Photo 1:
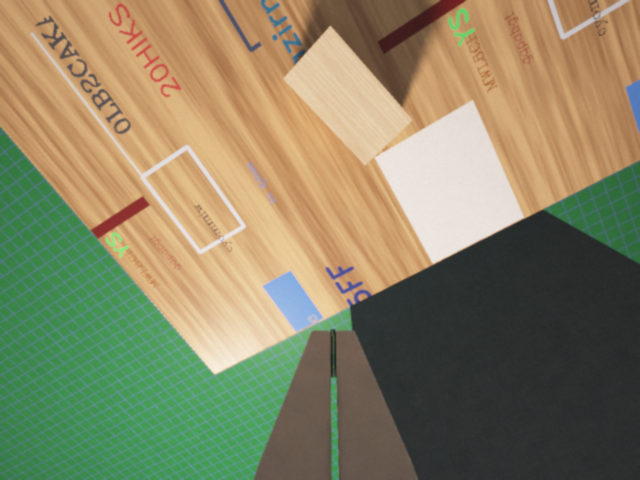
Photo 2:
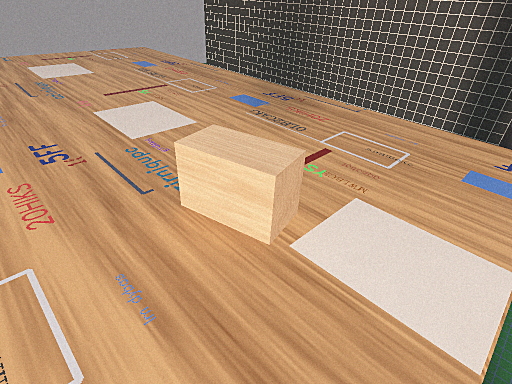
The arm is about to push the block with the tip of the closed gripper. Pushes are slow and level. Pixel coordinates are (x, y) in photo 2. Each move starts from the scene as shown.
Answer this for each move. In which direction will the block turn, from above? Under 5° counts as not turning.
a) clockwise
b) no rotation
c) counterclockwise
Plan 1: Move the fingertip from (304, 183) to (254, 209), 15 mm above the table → a
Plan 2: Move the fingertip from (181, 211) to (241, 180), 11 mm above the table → a
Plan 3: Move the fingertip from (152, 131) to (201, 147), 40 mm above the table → b
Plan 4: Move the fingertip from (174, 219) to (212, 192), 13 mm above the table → a
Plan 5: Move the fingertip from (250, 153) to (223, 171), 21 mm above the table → c
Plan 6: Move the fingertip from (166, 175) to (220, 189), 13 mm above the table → b
